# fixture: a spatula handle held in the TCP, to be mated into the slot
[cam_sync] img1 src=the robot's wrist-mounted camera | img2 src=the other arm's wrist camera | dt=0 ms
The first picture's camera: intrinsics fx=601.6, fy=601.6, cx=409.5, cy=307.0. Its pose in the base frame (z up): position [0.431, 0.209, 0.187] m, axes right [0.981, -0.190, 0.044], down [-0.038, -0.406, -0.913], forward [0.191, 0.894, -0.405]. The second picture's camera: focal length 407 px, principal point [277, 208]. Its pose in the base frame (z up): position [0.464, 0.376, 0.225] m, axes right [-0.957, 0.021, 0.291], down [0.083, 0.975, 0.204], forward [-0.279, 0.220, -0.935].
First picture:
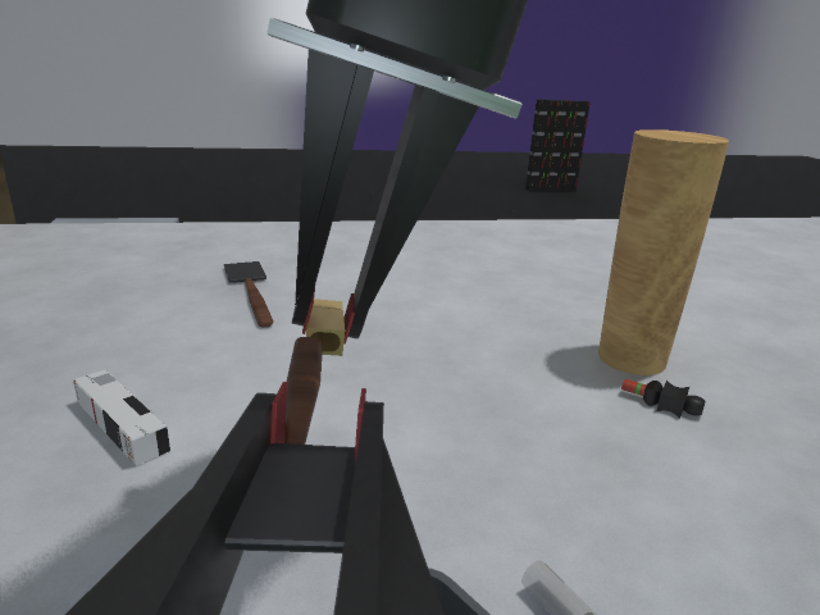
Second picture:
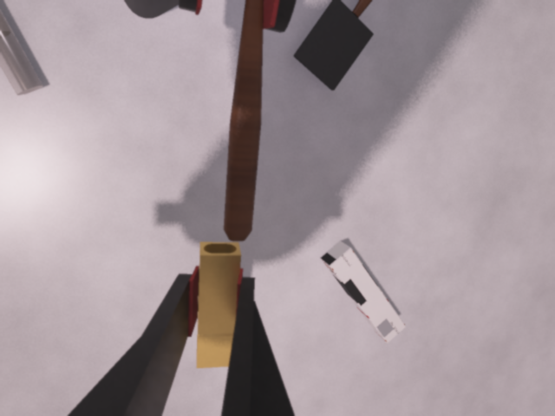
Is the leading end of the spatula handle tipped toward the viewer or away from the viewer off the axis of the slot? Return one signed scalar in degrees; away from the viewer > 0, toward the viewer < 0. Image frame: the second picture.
-1

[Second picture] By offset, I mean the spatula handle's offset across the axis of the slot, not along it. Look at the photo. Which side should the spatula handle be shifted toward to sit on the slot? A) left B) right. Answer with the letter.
A

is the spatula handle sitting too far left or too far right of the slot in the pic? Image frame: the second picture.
too far right
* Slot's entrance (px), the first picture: [324, 341]
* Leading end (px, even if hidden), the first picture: [309, 341]
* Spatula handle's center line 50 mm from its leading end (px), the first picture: [302, 390]
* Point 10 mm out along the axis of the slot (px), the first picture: [324, 349]
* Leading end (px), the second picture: [237, 239]
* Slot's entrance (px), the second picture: [220, 248]
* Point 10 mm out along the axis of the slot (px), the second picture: [221, 224]
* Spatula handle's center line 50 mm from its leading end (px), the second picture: [246, 105]
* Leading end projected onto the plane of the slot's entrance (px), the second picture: [236, 249]
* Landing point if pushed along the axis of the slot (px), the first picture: [309, 338]

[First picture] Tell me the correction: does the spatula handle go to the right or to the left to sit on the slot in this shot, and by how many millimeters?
To the right, 6 millimeters

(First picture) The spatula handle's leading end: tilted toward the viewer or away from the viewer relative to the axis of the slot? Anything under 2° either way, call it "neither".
neither

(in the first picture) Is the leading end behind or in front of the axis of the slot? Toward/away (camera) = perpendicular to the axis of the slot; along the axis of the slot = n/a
In front
